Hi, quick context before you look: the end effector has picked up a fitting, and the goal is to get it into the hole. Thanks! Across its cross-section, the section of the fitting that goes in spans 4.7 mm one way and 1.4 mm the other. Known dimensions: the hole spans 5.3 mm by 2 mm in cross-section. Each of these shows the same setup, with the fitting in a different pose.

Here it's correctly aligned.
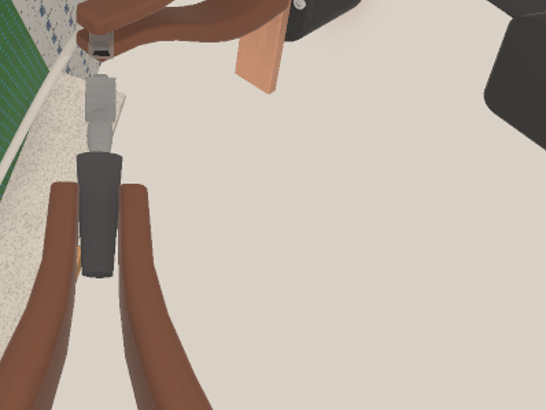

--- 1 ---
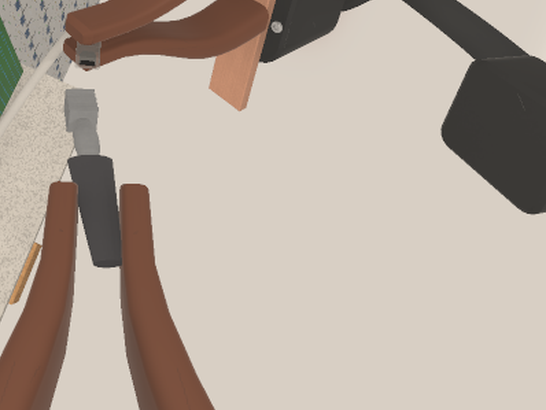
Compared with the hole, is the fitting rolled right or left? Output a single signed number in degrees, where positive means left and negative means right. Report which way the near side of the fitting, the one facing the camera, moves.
0.0
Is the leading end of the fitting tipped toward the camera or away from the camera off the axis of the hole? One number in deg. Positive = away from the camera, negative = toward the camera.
+7.7
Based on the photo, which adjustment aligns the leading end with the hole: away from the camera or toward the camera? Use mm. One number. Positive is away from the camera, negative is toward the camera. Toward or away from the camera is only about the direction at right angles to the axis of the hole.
+1.6
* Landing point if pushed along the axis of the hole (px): [79, 58]

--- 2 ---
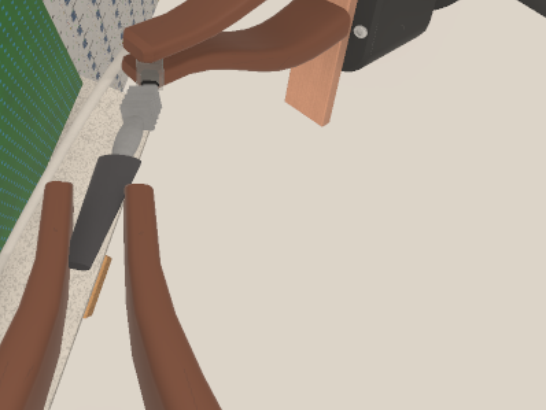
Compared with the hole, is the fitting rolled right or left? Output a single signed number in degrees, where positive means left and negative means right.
+14.7
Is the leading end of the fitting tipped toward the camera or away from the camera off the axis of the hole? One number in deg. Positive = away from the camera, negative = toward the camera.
+2.7
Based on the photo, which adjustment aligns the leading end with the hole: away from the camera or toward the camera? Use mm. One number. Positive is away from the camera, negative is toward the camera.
0.0
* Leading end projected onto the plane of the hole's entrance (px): [149, 83]

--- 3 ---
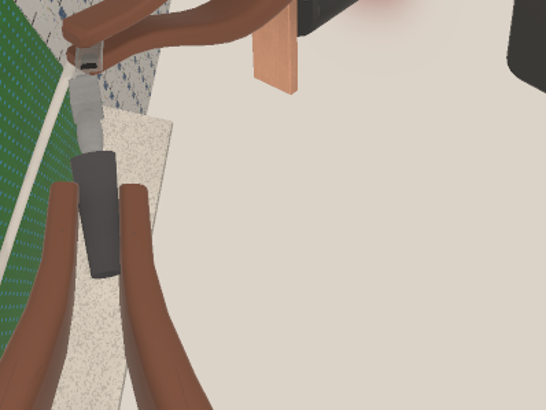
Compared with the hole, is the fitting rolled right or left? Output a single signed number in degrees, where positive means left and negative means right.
+0.1
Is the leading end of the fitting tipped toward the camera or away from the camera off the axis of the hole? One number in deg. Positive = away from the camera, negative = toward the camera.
-3.1
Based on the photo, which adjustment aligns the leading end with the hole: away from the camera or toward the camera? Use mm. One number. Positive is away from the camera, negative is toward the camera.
+0.2
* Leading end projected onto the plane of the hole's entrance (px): [84, 65]

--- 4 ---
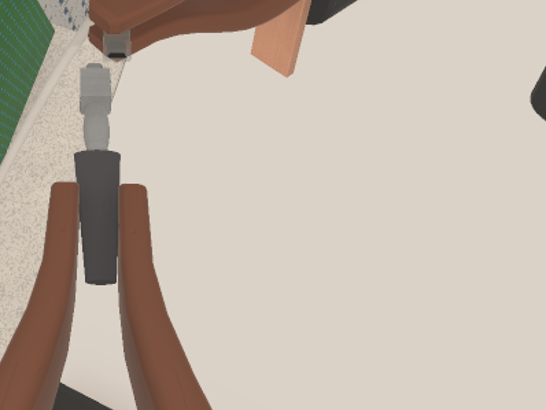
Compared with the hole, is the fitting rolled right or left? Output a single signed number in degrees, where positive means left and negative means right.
-0.8
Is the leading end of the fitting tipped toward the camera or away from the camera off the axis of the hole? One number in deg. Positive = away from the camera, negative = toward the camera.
-0.5
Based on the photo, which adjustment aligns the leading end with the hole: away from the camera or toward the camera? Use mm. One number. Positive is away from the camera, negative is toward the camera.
-3.1
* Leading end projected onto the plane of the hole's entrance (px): [94, 63]

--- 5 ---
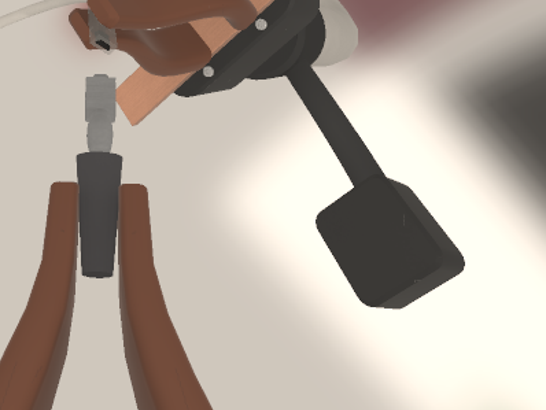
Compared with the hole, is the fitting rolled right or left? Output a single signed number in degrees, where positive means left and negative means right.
+38.4
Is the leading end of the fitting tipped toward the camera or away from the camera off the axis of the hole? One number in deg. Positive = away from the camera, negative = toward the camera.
+3.4
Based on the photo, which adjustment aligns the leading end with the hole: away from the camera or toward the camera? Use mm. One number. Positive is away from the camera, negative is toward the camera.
-0.2
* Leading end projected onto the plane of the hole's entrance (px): [98, 45]

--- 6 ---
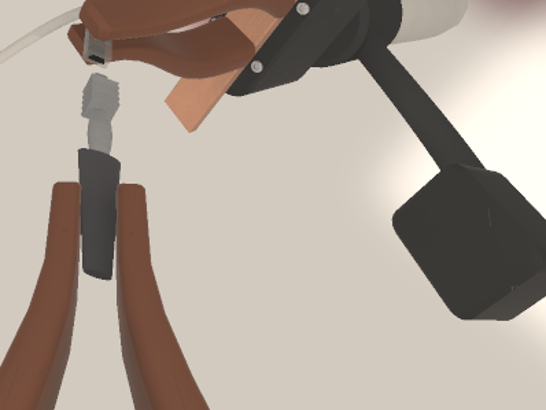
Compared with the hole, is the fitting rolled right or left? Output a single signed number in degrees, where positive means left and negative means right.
+2.7
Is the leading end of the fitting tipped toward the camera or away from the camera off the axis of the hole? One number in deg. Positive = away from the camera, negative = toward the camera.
+2.6
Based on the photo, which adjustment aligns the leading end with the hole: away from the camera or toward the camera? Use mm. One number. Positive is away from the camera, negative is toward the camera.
-0.2
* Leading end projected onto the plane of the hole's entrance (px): [101, 60]

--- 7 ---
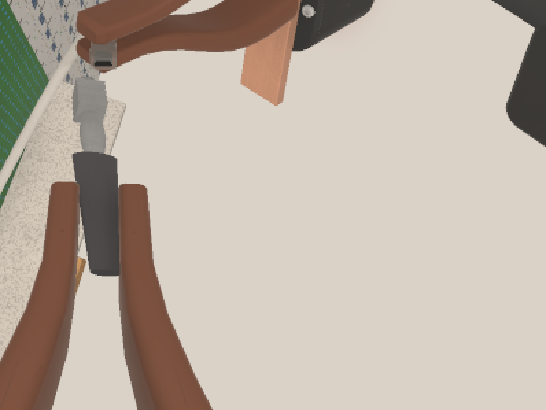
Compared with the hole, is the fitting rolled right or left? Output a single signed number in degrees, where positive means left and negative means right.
-11.2
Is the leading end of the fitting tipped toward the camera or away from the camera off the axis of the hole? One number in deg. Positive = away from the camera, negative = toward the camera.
+0.6
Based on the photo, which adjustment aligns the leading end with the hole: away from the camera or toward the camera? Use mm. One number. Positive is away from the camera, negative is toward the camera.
-3.1
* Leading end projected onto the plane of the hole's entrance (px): [87, 71]
